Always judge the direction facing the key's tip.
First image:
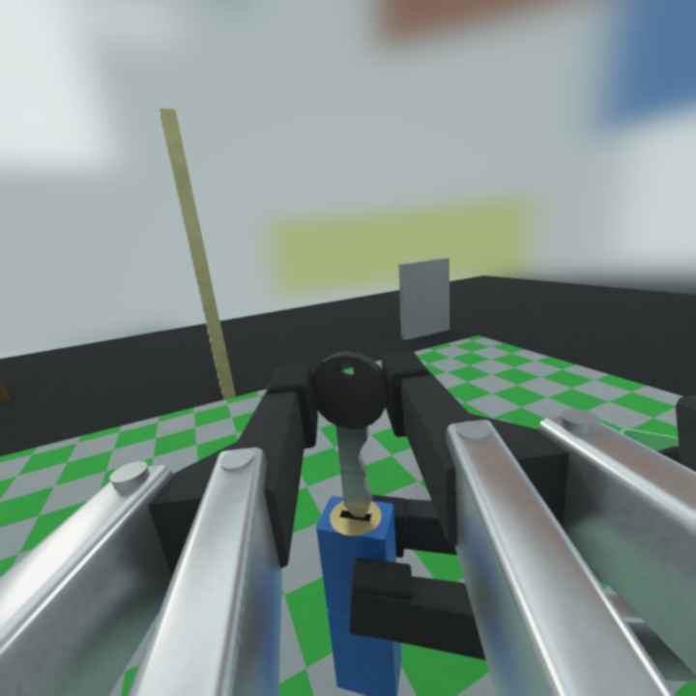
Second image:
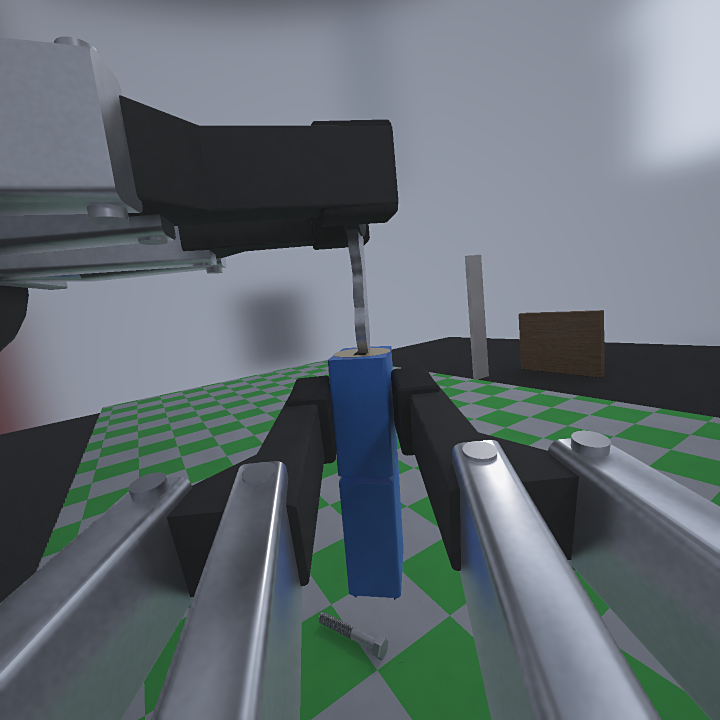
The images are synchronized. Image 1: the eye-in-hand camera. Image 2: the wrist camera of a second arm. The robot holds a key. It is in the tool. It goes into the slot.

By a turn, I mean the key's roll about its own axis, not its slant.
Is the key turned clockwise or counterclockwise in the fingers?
Counterclockwise
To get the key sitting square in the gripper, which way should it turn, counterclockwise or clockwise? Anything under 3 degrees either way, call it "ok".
Clockwise
